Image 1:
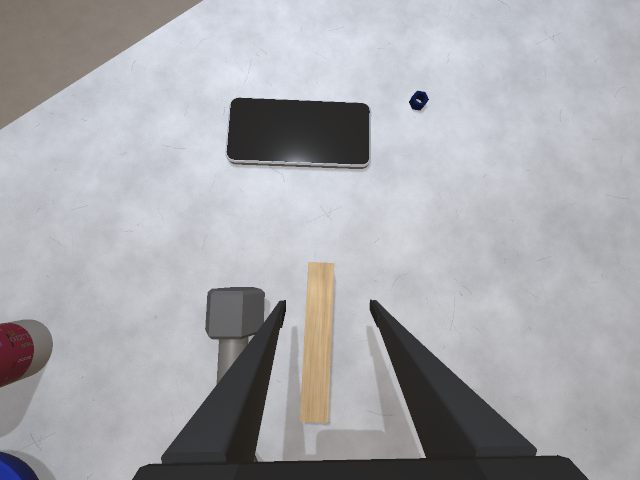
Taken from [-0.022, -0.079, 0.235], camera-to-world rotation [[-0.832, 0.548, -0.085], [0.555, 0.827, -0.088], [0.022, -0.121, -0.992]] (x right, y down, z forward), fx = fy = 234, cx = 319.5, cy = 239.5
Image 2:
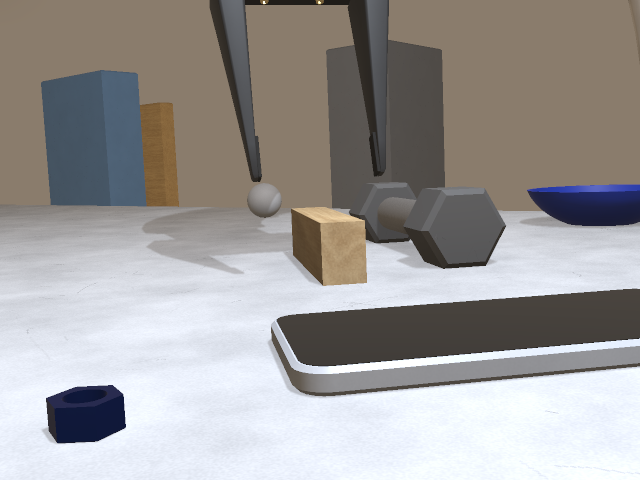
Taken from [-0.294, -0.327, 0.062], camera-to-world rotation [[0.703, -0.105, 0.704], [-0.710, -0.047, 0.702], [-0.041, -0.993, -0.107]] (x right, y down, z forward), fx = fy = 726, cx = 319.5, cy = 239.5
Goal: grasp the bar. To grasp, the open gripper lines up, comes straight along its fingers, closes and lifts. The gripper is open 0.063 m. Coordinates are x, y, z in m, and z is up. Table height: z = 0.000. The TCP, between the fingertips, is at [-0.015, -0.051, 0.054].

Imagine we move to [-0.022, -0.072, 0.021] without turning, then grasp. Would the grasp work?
Yes
